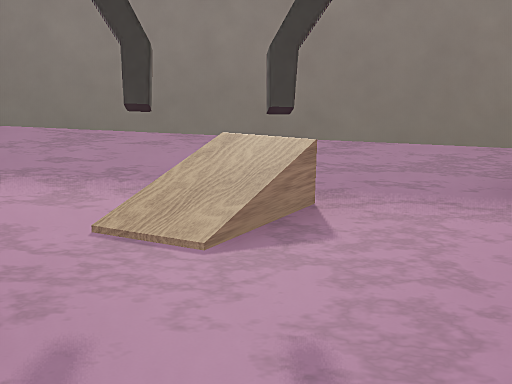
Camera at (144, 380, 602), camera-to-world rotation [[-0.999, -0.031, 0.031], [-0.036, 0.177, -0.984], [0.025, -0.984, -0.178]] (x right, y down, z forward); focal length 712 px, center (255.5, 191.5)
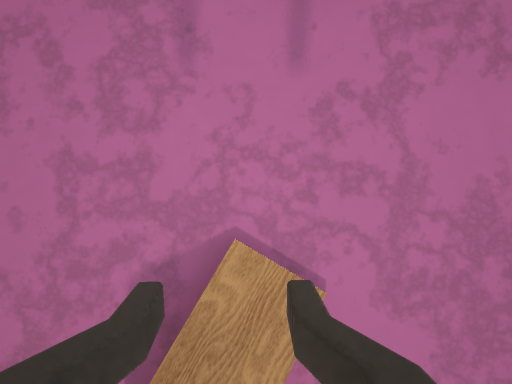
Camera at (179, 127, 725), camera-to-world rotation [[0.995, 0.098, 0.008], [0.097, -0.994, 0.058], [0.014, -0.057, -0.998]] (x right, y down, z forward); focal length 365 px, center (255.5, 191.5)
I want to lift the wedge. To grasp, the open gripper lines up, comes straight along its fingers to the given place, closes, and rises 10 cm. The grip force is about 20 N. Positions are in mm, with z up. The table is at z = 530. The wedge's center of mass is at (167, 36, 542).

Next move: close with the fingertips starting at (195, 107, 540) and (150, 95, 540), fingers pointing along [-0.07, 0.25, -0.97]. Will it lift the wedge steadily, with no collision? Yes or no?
No
